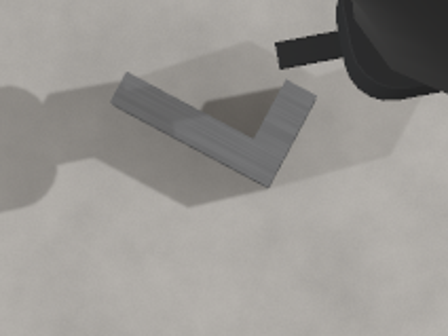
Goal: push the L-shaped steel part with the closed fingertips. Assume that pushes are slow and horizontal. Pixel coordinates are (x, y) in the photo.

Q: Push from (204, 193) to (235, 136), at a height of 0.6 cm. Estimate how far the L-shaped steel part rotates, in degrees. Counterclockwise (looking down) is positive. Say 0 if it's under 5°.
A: 22
